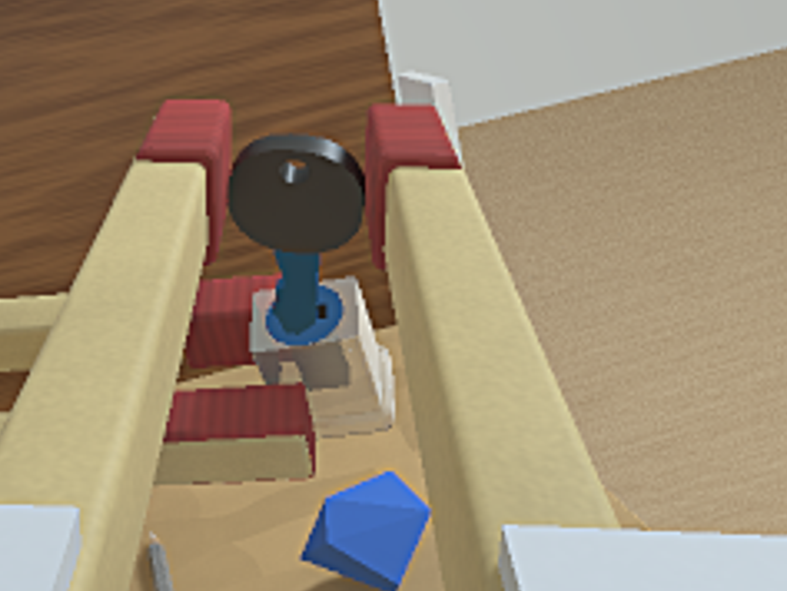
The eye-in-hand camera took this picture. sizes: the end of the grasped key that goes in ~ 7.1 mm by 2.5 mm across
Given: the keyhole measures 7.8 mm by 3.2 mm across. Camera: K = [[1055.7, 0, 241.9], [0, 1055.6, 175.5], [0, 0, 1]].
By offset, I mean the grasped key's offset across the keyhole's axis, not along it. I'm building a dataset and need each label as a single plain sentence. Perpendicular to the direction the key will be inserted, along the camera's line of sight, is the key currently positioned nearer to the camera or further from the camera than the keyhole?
It is positioned nearer to the camera.
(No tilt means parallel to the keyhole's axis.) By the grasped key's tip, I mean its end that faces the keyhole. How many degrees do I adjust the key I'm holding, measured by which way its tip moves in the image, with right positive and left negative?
15°
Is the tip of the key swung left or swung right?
It's swung left.
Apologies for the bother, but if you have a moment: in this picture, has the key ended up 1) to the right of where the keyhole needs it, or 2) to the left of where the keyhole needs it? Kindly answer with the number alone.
2
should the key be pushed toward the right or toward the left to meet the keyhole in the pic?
toward the right
